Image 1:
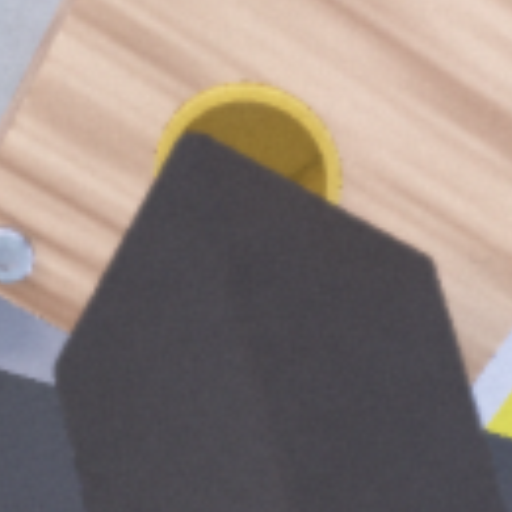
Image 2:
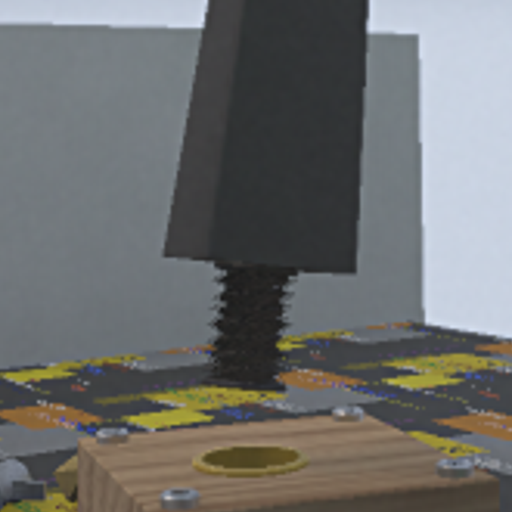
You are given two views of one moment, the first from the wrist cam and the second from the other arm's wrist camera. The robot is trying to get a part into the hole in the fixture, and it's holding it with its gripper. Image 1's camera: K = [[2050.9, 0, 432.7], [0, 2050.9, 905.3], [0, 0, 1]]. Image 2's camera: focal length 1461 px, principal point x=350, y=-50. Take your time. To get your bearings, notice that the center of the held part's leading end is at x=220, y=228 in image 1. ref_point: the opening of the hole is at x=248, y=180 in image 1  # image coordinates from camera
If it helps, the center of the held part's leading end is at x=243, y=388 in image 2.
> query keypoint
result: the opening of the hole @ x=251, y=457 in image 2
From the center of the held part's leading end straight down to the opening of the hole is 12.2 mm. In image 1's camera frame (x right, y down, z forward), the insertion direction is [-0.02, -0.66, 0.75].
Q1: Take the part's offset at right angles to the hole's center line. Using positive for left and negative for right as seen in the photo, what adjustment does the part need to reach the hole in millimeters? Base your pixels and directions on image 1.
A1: -2 mm
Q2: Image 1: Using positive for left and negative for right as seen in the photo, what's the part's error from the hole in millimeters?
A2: +2 mm
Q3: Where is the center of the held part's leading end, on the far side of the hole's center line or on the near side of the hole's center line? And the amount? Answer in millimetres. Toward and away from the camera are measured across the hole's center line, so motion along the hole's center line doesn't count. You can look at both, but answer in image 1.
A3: Far side, 1 mm
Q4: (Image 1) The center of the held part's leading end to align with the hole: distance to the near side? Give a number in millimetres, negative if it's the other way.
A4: 1
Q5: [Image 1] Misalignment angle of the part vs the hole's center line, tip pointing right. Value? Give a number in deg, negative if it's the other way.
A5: -10
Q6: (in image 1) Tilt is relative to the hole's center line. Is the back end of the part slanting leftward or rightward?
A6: It slants rightward.
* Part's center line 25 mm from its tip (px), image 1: x=249, y=340
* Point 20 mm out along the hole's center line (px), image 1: x=238, y=259
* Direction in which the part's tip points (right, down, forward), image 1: [-0.19, -0.67, 0.72]
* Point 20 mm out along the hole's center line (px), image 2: x=250, y=340
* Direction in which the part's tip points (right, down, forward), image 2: [-0.10, 0.97, -0.24]
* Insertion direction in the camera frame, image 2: [0.01, 0.99, -0.11]
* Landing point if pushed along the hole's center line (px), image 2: x=243, y=459
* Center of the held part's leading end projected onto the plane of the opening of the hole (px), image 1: x=227, y=181
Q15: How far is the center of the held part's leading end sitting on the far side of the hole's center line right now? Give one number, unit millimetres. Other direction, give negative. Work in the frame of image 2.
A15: -2
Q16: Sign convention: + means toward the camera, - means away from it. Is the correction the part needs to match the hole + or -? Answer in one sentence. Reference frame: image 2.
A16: The correction is -.
